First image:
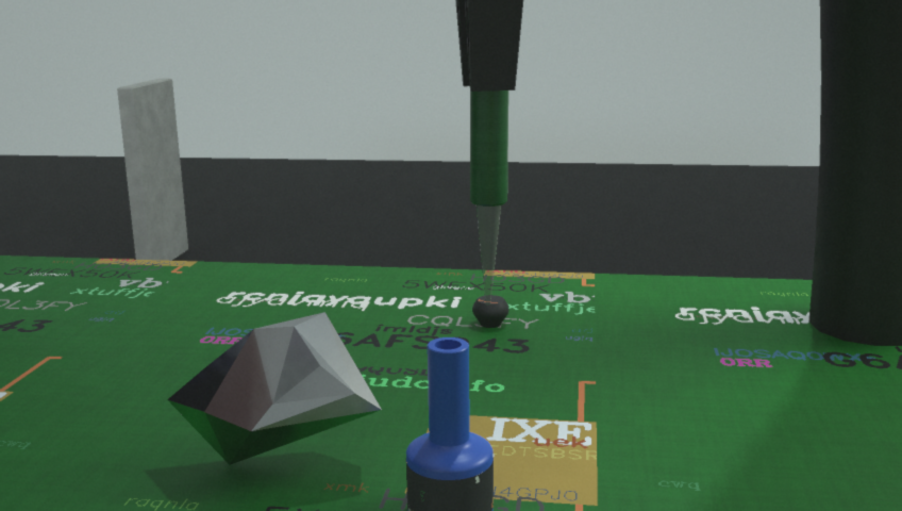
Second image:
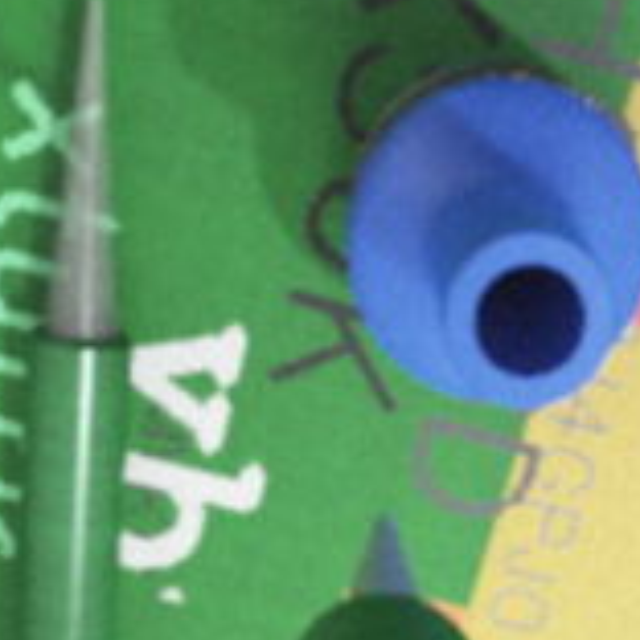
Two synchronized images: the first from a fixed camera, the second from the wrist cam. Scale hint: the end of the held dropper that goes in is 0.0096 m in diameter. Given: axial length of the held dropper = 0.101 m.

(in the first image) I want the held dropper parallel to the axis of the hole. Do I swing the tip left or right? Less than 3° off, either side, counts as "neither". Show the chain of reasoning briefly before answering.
Tip at (488, 304)
50 mm back along its center line: (488, 178)
If it were straight, that would be at (487, 178)
The difference has a component of 1.0 px right
At about 2.67 px/mm, that's 1.0 / 2.67 = 0.4 mm
Its tail end leans asin(0.4 / 50) = 0° that way
So: neither
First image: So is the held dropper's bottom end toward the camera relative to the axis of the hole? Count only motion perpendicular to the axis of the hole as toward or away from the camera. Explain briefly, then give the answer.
Tip at (488, 304), hole at (448, 344)
Gap along the axis ≈ 21.4 mm
Pushed straight in, it lands at (488, 355)
Its miss has a component of 11.4 px toward the camera
Scale that way ≈ 0.94 px/mm
Offset = 11.4 / 0.94 = 12.1 mm
So: Yes
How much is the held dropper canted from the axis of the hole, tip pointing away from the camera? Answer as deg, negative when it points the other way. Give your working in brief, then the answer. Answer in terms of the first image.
Tip at (488, 304)
50 mm back along its center line: (488, 178)
If it were straight, that would be at (487, 178)
The difference has a component of 0.1 px toward the camera
At about 0.54 px/mm, that's 0.1 / 0.54 = 0.2 mm
Its tail end leans asin(0.2 / 50) = 0° that way
So: 0
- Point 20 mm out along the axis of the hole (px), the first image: (447, 298)
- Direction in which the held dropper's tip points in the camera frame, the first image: [0.01, 0.96, 0.28]
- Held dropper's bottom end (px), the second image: (384, 524)
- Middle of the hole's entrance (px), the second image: (529, 321)
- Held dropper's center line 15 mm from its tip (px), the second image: (384, 574)
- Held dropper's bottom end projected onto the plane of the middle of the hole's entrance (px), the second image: (383, 466)
